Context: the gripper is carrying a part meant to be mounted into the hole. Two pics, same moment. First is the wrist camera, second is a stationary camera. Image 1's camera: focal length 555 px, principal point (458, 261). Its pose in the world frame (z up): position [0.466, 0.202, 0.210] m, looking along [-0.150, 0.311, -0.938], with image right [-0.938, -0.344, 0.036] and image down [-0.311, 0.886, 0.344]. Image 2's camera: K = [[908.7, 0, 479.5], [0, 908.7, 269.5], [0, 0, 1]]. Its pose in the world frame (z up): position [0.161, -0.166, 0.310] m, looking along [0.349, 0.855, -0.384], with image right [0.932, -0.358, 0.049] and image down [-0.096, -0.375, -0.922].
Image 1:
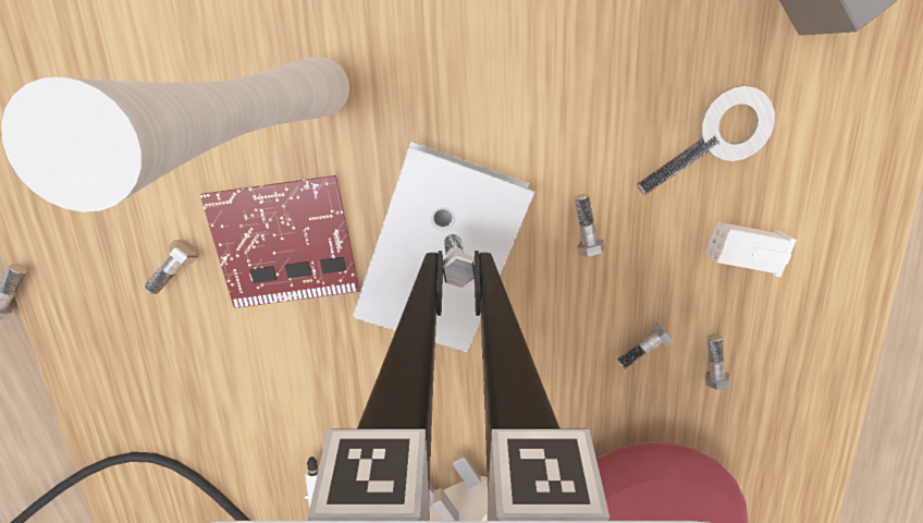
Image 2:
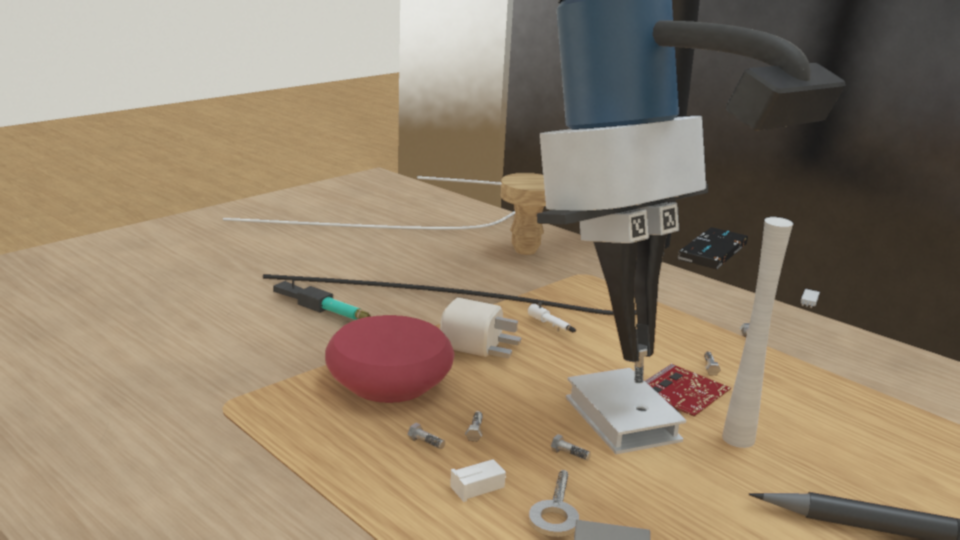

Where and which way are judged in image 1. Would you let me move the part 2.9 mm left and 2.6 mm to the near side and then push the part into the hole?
No. Tilt the part's rear end 3° left and 5° to the near side, pivoting on its tip. Then make that move, and slide it straight in.
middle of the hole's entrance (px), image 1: (442, 219)
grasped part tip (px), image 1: (452, 241)
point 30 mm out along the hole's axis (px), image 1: (443, 245)
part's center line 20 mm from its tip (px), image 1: (458, 267)
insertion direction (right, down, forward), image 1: [-0.04, -0.34, 0.94]
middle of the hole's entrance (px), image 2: (641, 407)
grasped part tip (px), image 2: (638, 381)
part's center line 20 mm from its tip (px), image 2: (639, 352)
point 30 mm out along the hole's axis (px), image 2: (647, 365)
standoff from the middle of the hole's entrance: 18.6 mm
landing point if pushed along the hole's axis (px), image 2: (635, 407)
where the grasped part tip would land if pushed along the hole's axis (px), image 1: (451, 225)
